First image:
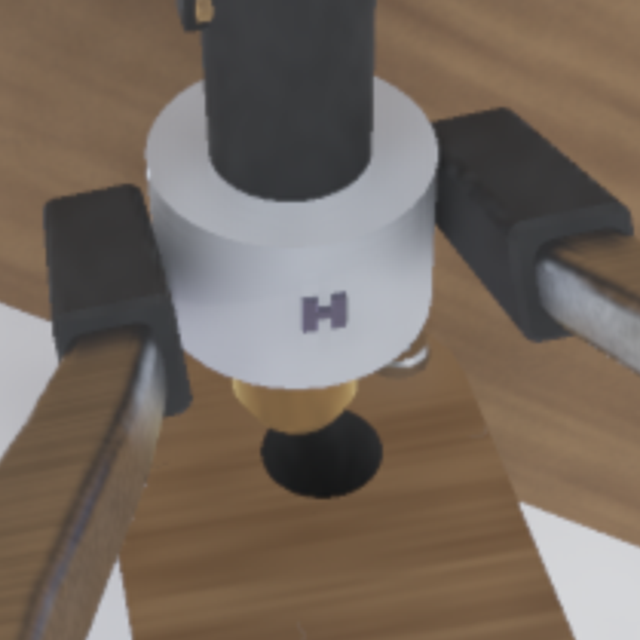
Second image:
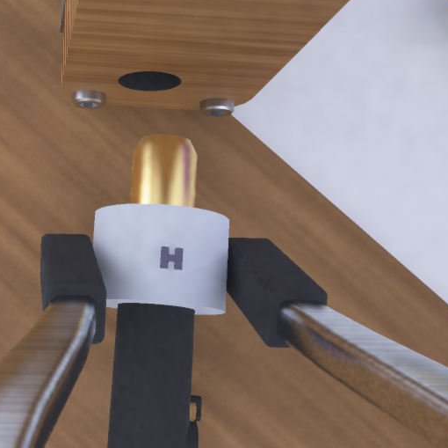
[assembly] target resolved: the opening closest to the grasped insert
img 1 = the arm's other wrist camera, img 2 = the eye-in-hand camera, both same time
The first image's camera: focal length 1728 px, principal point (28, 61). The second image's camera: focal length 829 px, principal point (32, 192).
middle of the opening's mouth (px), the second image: (149, 81)
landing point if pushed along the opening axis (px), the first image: (301, 483)
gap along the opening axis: 11 mm
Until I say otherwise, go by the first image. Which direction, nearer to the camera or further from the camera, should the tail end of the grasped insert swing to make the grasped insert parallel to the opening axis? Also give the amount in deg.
1° further
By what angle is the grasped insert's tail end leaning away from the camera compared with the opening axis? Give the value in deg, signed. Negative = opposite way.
-1
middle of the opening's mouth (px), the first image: (321, 450)
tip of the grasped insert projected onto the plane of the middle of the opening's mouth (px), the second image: (167, 76)
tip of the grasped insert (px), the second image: (165, 141)
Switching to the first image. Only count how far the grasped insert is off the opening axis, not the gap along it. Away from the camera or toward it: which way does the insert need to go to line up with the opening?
away
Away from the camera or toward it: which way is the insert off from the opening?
toward
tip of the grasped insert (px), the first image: (294, 395)
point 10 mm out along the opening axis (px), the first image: (316, 373)
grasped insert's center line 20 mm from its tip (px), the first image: (291, 223)
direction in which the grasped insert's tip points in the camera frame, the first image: [0.11, 0.79, 0.60]
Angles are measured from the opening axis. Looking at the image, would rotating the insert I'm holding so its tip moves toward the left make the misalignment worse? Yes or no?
Yes
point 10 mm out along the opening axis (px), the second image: (147, 137)
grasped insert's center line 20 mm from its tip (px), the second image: (158, 259)
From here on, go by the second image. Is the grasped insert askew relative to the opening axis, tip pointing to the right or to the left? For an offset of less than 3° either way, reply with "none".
none
